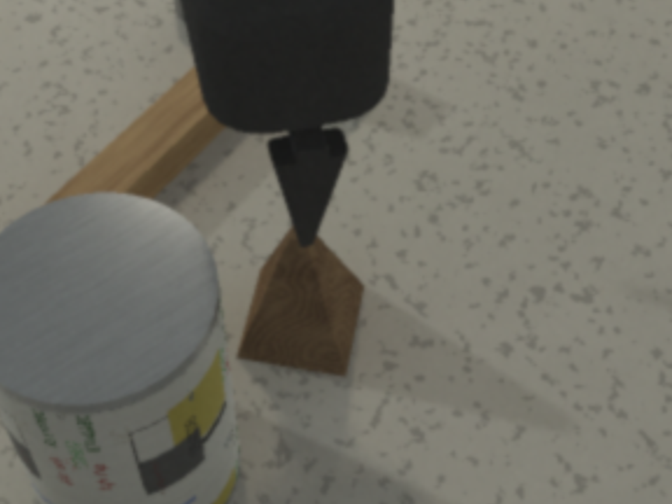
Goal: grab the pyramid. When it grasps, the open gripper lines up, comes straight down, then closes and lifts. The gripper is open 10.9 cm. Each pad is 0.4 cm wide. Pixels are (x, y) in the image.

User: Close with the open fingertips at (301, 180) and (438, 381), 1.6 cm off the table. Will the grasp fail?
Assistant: Yes
